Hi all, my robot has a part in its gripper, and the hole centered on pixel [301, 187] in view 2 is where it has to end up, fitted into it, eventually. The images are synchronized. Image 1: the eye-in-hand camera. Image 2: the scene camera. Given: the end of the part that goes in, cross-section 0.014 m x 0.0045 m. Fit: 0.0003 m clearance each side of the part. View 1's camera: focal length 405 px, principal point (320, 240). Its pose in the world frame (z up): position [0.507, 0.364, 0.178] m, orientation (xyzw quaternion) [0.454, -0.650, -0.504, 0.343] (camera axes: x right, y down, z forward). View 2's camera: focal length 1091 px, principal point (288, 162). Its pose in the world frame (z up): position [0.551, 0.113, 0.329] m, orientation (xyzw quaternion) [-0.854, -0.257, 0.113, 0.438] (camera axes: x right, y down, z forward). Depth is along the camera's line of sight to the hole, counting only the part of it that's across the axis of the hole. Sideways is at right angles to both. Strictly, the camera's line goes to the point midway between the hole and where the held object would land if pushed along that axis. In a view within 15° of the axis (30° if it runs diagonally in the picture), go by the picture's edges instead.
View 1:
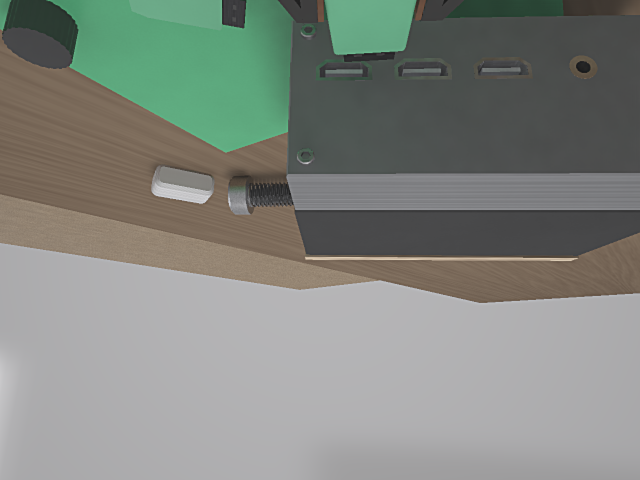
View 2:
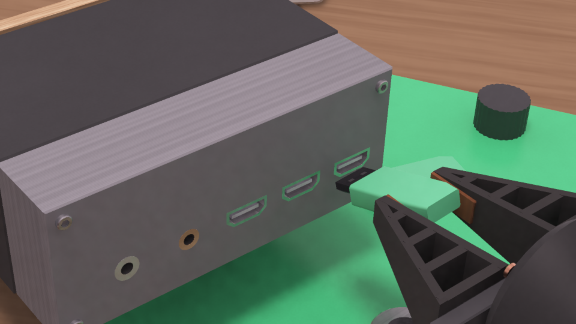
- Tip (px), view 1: (368, 53)
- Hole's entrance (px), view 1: (422, 68)
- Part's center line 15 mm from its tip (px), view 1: (369, 27)
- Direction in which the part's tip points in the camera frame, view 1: [0.11, -0.04, 0.99]
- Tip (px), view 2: (349, 180)
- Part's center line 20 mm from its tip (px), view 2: (391, 191)
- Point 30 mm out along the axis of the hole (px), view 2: (358, 231)
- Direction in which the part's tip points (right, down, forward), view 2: [-0.66, -0.19, 0.72]
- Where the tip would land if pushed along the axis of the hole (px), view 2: (337, 170)
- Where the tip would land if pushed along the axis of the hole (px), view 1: (366, 69)
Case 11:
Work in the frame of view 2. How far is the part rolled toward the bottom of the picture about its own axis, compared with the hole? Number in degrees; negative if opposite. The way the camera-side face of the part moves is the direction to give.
0
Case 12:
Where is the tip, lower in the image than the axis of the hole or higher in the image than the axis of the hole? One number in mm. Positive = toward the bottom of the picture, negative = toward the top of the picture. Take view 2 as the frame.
-12
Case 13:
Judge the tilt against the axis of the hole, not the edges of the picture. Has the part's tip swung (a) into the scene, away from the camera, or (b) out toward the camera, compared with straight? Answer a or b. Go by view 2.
a
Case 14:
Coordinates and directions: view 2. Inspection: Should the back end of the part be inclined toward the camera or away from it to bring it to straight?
The back end should be inclined 10° away from the camera.
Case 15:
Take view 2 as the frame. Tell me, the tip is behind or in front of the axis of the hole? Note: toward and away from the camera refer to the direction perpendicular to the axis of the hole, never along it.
Behind
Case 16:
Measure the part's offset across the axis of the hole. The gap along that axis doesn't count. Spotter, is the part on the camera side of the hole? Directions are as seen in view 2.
No
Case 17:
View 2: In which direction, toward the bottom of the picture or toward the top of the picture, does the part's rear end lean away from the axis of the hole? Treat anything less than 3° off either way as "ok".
Up
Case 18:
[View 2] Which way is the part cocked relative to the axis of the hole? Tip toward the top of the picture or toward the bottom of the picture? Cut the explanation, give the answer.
Down
